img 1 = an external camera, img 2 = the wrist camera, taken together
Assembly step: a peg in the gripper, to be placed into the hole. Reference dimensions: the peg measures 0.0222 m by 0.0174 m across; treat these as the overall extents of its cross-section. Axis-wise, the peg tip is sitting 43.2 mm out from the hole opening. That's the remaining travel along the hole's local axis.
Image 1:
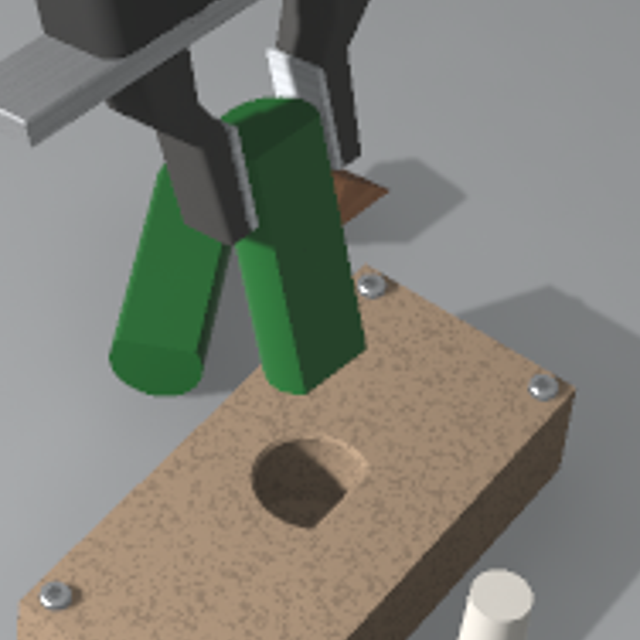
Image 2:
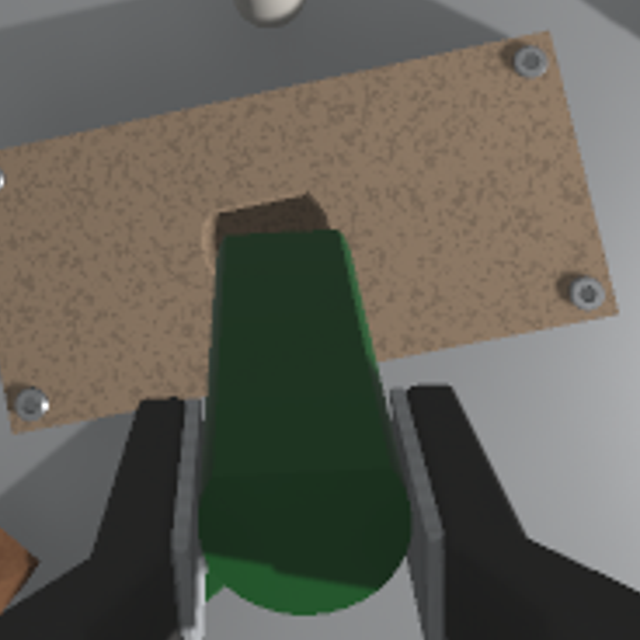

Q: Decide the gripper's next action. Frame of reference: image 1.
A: Swing the peg's tail end 15° right and 10° to the near side, pivoting on its leading end. Twist it 9° counterclockwise, as seen from its tail end. Move the peg 0.23 cm right and 0.42 cm to the far side. Then slide it straight in.
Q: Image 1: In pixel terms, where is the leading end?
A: [315, 361]
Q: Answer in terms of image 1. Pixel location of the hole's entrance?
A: [312, 480]
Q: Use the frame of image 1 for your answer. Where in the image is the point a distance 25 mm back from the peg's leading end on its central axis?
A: [295, 264]
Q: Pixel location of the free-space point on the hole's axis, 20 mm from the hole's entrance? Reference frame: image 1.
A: [319, 420]
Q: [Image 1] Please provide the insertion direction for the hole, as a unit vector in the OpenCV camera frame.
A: [-0.05, 0.75, 0.66]
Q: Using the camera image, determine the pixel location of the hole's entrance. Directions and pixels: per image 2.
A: [266, 241]
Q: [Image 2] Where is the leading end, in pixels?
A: [284, 268]
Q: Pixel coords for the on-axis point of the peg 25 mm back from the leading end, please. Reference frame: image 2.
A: [290, 350]
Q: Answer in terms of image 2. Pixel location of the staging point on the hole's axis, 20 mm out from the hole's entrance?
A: [261, 255]
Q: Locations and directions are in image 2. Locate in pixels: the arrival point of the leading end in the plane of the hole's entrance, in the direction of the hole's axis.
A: [289, 236]
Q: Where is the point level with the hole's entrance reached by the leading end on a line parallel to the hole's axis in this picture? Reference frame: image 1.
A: [299, 493]
